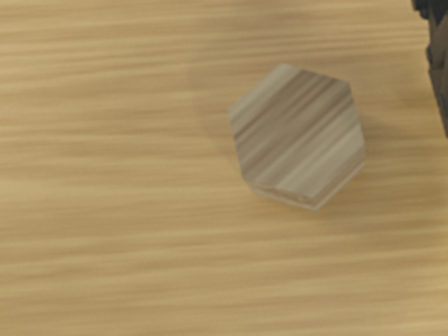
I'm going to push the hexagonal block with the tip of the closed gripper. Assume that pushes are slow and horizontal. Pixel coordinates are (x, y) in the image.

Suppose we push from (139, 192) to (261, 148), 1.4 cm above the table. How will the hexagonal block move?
It slides along with almost no turn.
